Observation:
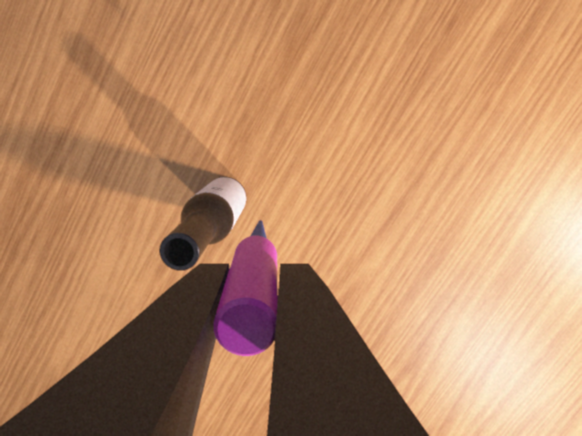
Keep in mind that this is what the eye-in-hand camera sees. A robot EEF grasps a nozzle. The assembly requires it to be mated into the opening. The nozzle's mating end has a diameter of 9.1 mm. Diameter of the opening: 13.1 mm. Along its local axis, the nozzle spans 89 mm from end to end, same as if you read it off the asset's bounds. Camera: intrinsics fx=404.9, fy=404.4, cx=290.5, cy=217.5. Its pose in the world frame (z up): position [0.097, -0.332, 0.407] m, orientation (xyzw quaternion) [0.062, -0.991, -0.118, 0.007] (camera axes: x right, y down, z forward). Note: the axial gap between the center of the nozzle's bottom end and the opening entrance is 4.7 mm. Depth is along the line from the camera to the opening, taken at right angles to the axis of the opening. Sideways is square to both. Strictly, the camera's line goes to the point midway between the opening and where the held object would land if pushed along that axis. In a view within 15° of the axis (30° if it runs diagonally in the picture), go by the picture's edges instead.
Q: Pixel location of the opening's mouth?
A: (179, 252)
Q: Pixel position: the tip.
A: (260, 222)
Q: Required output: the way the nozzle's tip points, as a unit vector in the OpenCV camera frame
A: [-0.04, -0.23, 0.97]
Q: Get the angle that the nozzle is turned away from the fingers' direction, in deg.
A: 5°
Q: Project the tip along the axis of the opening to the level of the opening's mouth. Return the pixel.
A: (261, 219)
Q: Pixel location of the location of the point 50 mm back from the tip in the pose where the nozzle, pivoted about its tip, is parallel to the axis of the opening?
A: (248, 263)
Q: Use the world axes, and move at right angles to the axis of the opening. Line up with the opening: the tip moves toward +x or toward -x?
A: +x
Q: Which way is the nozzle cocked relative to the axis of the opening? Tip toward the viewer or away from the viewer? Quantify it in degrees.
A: Away, 1°
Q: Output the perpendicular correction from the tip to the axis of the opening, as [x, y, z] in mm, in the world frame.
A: [34.0, 19.2, 0.0]
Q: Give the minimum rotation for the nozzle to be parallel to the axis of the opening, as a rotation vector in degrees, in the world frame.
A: [0, 2, 0]
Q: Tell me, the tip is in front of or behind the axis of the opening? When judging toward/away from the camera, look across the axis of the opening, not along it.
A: In front
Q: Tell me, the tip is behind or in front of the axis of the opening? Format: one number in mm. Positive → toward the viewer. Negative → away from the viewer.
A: 31.8
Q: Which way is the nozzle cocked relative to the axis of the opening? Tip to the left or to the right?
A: Left
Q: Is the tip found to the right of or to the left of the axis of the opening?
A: Right
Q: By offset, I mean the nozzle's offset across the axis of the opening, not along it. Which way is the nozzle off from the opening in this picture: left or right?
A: right
